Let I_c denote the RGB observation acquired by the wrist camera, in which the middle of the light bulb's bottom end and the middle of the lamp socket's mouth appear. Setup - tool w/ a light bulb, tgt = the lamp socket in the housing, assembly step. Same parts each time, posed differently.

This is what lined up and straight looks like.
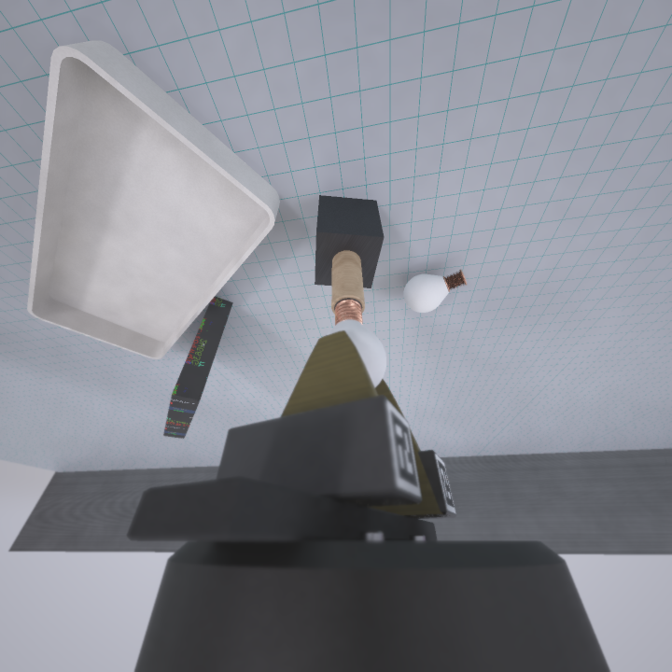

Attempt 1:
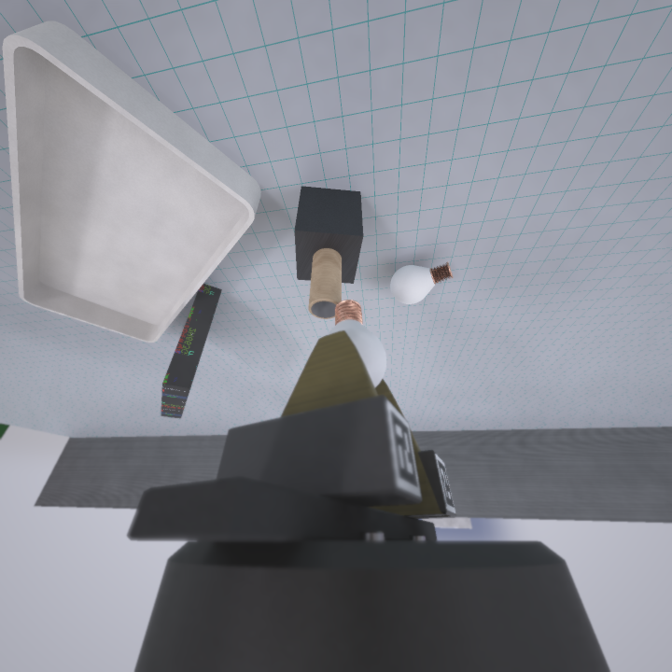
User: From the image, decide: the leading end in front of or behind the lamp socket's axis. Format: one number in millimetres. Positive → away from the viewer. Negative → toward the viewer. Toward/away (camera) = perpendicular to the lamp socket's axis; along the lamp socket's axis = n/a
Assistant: -2.4

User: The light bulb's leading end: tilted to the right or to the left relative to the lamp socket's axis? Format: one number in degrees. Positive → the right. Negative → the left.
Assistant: -1

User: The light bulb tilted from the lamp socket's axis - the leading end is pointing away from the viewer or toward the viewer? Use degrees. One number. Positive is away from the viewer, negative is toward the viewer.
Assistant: 6

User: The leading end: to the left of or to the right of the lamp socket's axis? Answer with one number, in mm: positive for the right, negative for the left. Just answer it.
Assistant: 10.6

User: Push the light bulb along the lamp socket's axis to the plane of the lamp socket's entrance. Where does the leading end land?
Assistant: [348, 307]

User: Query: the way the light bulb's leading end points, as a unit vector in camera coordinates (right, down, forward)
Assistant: [0.00, -0.79, 0.62]

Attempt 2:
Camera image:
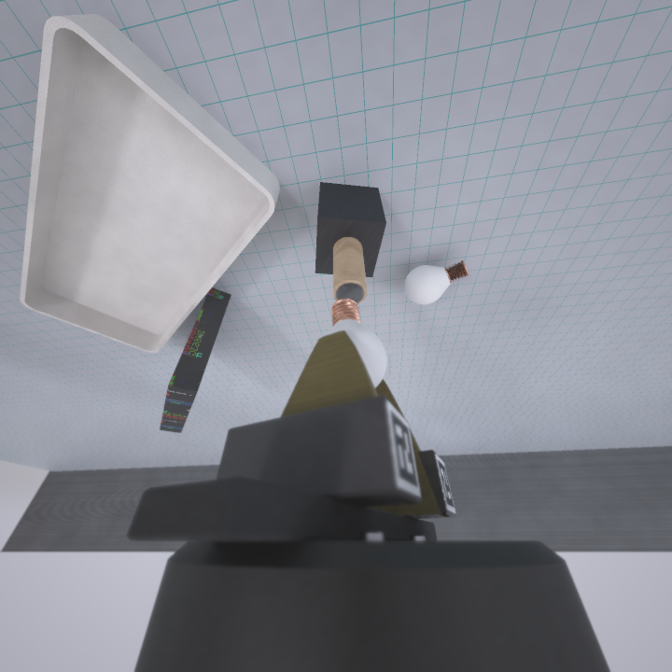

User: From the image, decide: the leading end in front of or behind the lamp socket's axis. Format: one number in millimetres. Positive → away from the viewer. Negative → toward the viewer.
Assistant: 4.8

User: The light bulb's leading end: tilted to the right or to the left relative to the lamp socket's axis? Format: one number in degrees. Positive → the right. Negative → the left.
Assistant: -3

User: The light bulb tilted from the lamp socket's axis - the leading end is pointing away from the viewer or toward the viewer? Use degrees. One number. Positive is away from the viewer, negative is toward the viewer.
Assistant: -2

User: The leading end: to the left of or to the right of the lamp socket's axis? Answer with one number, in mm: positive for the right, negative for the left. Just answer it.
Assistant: -2.6

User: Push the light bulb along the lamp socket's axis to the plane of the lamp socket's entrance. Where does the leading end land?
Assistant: [344, 302]

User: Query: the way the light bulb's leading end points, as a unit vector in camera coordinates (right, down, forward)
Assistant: [-0.06, -0.80, 0.60]
